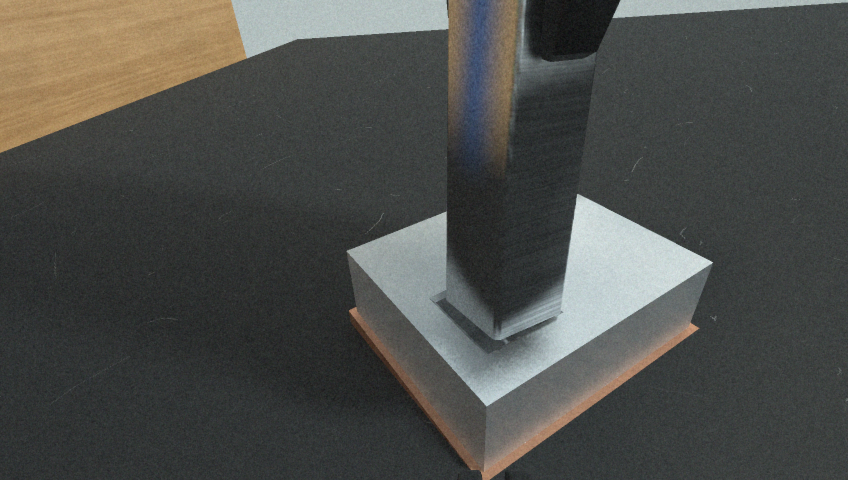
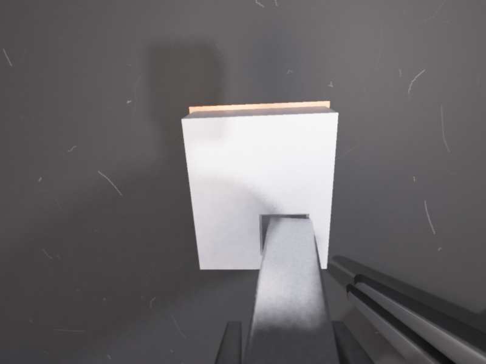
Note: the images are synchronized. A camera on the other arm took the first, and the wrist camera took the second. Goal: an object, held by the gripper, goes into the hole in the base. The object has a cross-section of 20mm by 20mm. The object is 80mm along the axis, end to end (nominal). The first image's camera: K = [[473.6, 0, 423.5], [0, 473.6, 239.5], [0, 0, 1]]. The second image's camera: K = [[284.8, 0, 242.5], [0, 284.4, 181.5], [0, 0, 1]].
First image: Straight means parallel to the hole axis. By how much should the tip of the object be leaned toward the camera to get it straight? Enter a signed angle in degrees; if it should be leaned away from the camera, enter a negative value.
-9°
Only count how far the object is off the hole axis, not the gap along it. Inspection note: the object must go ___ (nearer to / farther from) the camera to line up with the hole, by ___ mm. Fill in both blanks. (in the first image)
Farther from, 2.0 mm
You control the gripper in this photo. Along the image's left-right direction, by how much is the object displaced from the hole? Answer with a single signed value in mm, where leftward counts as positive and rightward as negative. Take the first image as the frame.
-1.8 mm
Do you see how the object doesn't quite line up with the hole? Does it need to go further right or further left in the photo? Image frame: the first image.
It needs to go further left.
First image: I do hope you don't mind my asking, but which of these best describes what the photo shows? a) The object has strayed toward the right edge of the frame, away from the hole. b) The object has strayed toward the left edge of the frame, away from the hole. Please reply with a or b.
a
